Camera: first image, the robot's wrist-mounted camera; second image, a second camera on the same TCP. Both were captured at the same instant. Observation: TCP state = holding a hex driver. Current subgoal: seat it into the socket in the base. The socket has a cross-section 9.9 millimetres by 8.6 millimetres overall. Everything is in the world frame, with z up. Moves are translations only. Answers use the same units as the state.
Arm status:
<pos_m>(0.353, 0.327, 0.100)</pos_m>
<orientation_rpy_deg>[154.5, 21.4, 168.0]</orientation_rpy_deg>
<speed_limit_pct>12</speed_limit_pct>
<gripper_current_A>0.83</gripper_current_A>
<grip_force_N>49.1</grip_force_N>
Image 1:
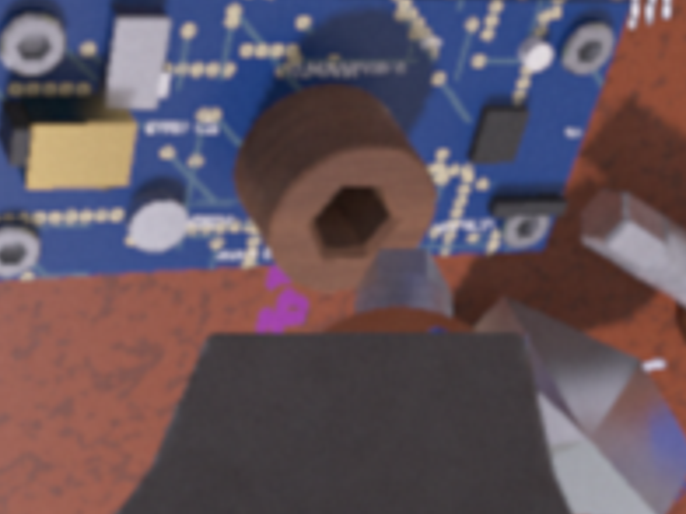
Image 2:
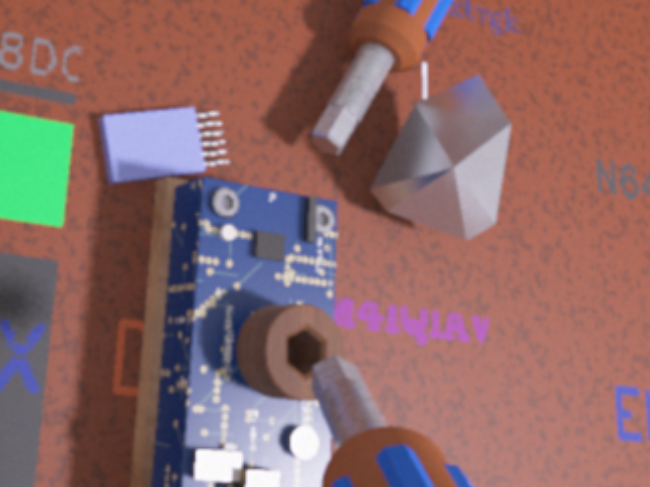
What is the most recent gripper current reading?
0.83 A
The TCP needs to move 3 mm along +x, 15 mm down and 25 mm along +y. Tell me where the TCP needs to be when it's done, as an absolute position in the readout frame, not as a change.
(0.356, 0.352, 0.085)
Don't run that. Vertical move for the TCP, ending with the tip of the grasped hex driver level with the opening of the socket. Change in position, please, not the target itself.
(0.000, 0.000, -0.020)
